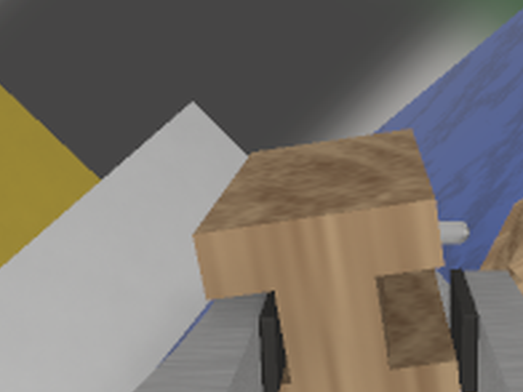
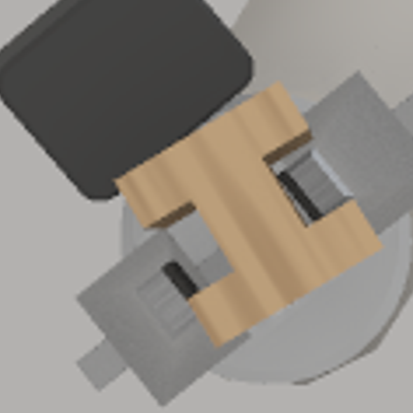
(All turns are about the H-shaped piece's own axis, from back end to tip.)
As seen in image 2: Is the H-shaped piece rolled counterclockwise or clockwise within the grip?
Clockwise
